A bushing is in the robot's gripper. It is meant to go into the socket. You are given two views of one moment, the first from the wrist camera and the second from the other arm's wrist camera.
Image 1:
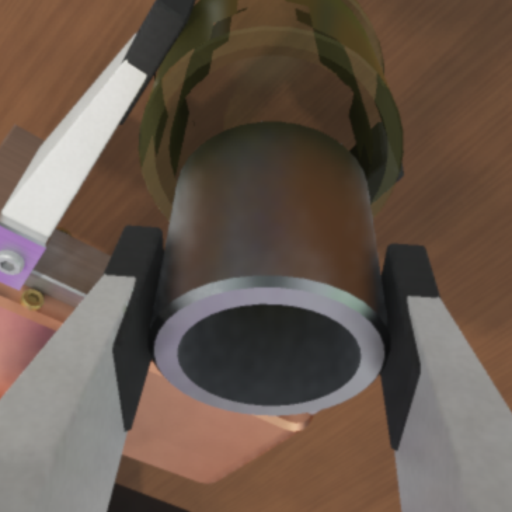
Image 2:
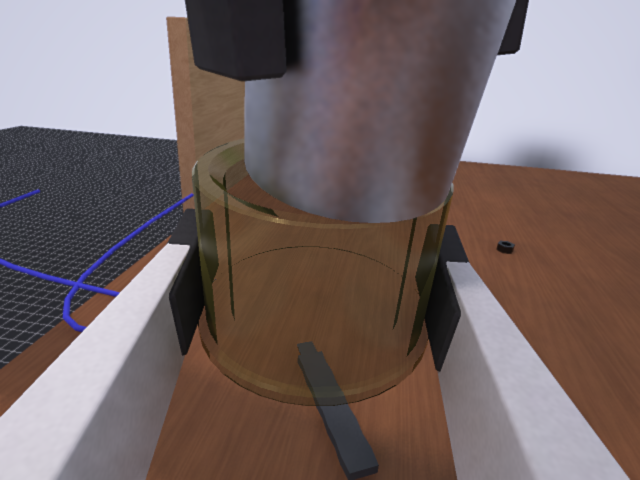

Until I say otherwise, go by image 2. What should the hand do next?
Tilt the bushing's rear end 4° left and 7° to the far side, pivoting on its leading end. Shift the bushing 3.6 mm left and 4.5 mm to the far side. Then guide it straight in.
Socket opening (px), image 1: (271, 162)
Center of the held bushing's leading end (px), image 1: (272, 202)
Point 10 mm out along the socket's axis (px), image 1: (272, 198)
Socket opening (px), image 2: (323, 166)
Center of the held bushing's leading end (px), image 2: (347, 164)
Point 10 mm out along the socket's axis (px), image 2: (327, 102)
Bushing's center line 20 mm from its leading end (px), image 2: (373, 12)
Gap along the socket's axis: 2.3 mm
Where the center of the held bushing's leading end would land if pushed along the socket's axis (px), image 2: (346, 178)
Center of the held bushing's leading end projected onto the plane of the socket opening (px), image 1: (271, 194)
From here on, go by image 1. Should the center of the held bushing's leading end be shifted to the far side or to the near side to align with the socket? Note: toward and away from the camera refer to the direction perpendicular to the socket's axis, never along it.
Near side
